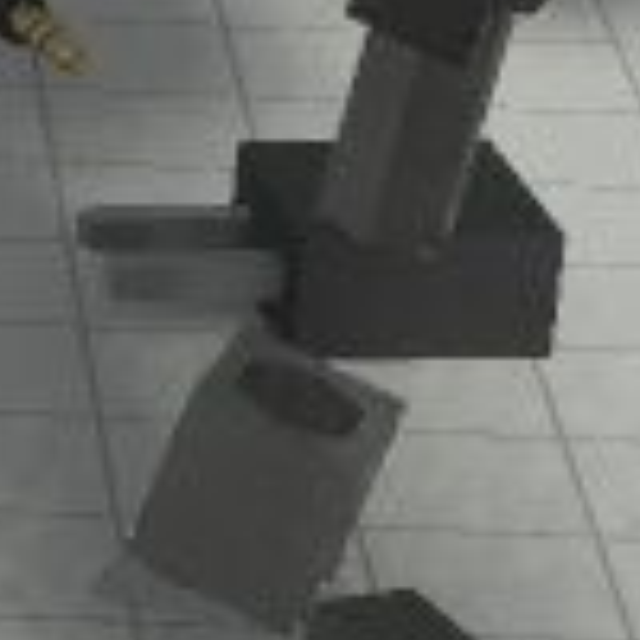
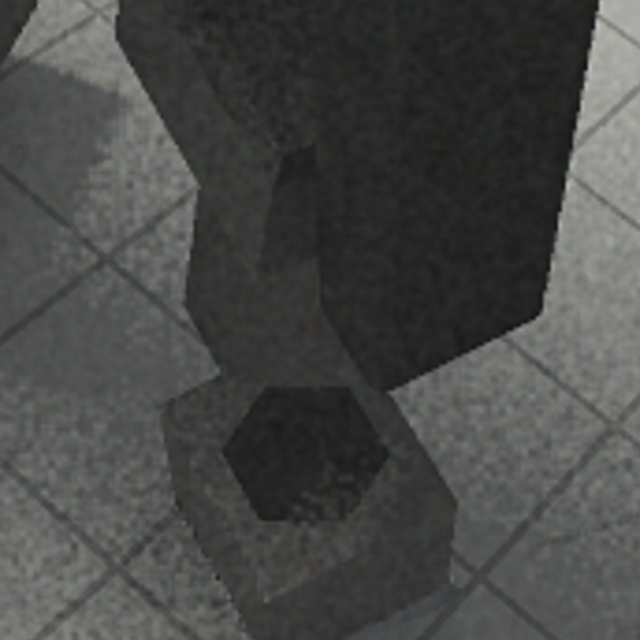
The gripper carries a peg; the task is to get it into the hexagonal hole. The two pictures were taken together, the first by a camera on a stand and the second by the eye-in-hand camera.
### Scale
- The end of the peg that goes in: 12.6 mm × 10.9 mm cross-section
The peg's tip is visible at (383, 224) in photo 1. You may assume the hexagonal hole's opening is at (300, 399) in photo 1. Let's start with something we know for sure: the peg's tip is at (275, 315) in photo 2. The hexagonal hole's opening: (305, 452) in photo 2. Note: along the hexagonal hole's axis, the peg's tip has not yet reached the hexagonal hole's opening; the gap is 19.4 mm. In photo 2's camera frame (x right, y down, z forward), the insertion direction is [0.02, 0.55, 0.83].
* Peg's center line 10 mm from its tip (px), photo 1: (414, 117)
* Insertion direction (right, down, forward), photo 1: [-0.31, 0.83, 0.47]
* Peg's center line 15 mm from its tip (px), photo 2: (300, 198)
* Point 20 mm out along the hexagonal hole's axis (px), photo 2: (301, 329)
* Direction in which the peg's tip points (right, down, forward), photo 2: [-0.11, 0.56, 0.82]
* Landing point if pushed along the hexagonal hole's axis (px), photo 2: (282, 435)
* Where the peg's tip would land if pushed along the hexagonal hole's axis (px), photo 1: (302, 412)
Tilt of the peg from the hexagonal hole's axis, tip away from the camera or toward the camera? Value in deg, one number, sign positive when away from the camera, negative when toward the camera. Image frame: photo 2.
0
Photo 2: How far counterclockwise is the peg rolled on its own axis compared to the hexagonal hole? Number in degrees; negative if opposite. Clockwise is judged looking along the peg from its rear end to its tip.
0
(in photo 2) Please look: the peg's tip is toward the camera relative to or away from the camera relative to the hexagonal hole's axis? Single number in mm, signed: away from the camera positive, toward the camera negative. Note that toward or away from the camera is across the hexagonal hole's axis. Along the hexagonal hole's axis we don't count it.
+1.5
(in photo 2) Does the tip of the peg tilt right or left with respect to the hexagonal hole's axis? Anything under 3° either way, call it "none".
Left
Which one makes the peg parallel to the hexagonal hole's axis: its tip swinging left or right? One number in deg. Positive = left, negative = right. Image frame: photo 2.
-8
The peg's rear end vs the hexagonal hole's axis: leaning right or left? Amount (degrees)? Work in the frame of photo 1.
Left, 7°
